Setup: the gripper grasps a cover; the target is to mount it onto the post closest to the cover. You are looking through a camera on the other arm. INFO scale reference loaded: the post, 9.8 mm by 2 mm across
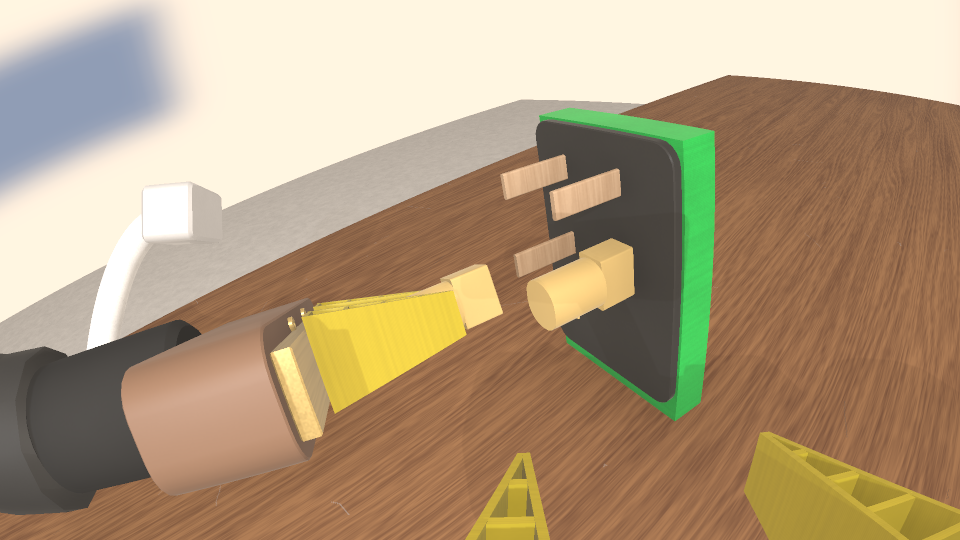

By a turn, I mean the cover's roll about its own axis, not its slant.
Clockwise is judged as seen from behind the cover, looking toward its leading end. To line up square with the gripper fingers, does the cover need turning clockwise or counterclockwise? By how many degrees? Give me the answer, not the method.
Counterclockwise, 4.1°
